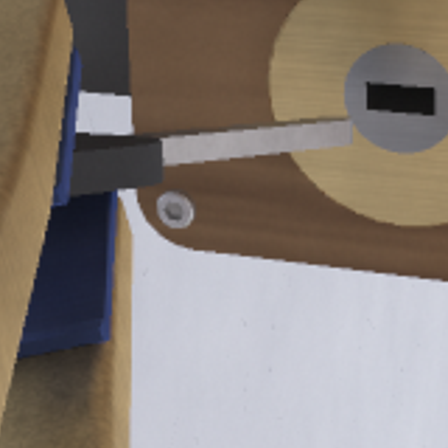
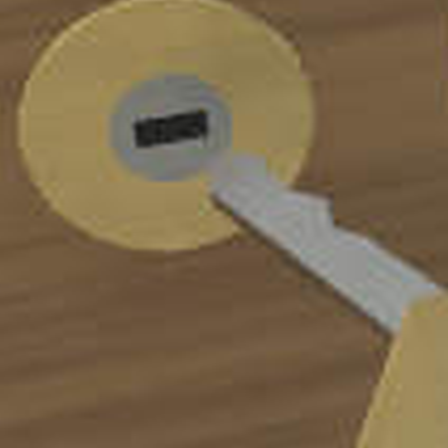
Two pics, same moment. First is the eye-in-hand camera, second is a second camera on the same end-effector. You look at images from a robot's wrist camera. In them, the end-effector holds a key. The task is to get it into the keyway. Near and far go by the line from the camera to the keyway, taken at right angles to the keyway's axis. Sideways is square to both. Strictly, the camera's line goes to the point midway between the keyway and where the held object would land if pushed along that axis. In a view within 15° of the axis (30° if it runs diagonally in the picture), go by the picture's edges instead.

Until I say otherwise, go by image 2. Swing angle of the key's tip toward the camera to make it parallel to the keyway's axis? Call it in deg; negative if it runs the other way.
-16
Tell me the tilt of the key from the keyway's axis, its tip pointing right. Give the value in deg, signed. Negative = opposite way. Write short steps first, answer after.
Tip at (219, 164)
20 mm back along its center line: (347, 261)
If it were straight, that would be at (244, 261)
The difference has a component of 102.5 px right
At about 10.53 px/mm, that's 102.5 / 10.53 = 9.7 mm
Its rear end leans asin(9.7 / 20) = 29° that way, so its tip points left
Answer: -29
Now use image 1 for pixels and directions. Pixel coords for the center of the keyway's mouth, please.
(400, 98)
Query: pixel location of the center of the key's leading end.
(345, 129)
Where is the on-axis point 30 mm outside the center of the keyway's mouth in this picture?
(339, 211)
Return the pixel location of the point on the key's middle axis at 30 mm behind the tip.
(134, 150)
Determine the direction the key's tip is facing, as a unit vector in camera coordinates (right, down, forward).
[0.75, 0.05, 0.66]
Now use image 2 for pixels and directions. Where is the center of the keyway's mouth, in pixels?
(171, 128)
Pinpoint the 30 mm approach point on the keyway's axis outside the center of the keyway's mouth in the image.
(201, 268)
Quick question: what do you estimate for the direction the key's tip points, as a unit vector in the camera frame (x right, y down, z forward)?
[-0.75, -0.47, 0.46]
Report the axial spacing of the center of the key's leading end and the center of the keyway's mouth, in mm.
10.1 mm
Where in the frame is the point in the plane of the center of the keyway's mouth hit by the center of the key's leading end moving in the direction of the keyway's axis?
(208, 122)
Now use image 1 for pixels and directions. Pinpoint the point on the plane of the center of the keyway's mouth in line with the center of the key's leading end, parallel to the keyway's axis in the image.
(365, 95)
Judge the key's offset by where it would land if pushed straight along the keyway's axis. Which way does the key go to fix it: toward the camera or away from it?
Toward the camera, 1.8 mm.
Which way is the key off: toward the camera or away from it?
Away from the camera, 1.8 mm.
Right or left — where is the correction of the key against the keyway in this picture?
Right
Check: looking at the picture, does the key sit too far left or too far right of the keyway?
Too far left
